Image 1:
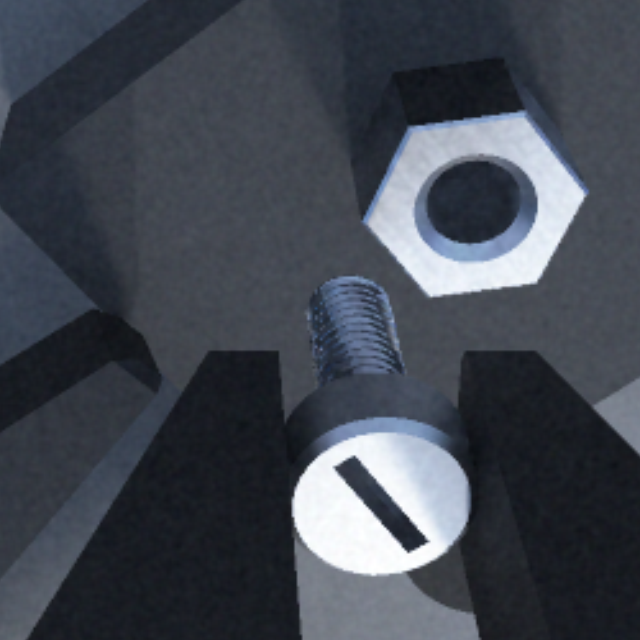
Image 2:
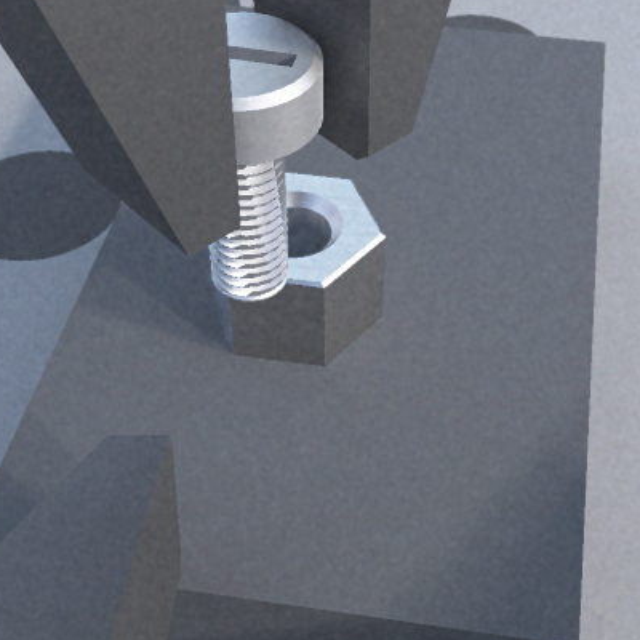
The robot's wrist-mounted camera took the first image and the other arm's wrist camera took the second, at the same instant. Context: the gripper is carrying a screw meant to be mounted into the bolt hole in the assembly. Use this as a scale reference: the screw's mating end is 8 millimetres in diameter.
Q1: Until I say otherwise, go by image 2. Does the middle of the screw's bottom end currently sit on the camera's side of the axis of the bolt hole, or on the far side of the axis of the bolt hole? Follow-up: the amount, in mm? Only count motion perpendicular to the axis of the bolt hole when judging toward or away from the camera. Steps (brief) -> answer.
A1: Image 2: tip at (250, 276), bolt hole at (292, 223)
Image 1: tip at (348, 309), bolt hole at (475, 209)
Let g be the gap along the axis, d the offset away from image 2's camera, and s the offset to the right in image 2
s ≈ -4.8 mm
In image 2 it looks -5.3 mm out along the axis: 0.75 g + 0.66 d + 0.01 s = -5.3
In image 1 it looks 5.2 mm out along the axis: 0.5 g - 0.47 d + 0.73 s = 5.2
Solving: g = 4.8 mm, d = -13.4 mm
Answer: camera's side, 13.4 mm
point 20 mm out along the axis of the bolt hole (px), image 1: (515, 327)
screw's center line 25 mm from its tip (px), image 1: (378, 484)
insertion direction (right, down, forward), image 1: [0.00, -0.43, 0.90]
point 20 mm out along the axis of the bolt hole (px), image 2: (287, 78)
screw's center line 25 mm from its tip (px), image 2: (239, 76)
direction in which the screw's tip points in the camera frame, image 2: [-0.03, 0.75, 0.67]
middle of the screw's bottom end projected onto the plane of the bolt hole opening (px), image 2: (252, 310)
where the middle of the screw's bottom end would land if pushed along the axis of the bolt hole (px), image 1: (344, 281)
